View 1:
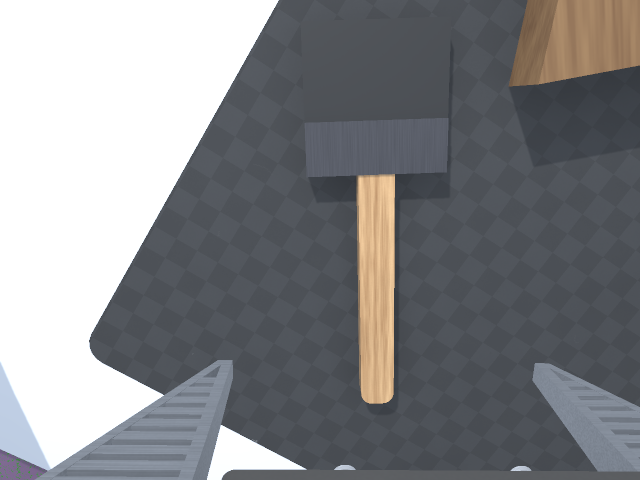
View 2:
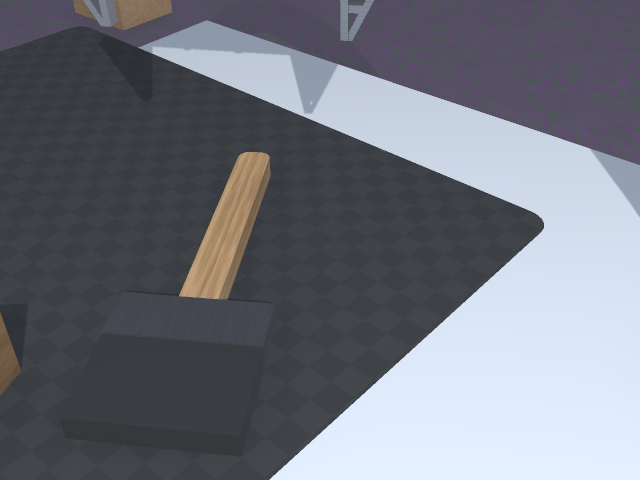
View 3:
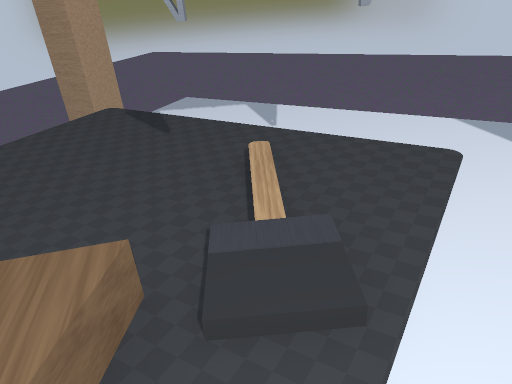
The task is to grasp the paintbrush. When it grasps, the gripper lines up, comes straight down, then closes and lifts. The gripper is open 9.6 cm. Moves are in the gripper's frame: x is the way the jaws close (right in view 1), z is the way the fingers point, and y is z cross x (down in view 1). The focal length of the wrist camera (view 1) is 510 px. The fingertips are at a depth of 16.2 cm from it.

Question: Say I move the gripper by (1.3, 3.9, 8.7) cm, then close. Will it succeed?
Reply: No

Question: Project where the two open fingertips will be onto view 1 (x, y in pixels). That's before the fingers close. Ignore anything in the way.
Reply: (286, 350) and (476, 352)
